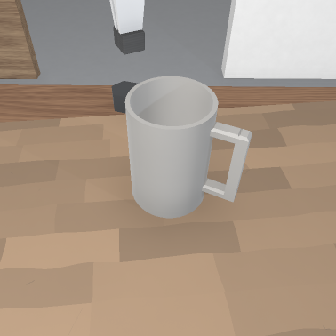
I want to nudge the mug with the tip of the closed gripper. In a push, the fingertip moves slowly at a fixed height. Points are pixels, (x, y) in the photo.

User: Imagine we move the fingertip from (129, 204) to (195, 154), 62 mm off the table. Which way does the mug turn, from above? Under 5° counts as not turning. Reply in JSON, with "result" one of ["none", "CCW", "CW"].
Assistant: {"result": "CCW"}

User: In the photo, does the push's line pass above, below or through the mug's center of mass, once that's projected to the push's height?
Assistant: Below it

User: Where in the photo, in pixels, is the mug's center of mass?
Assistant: (176, 156)

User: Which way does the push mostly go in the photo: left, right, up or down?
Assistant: right
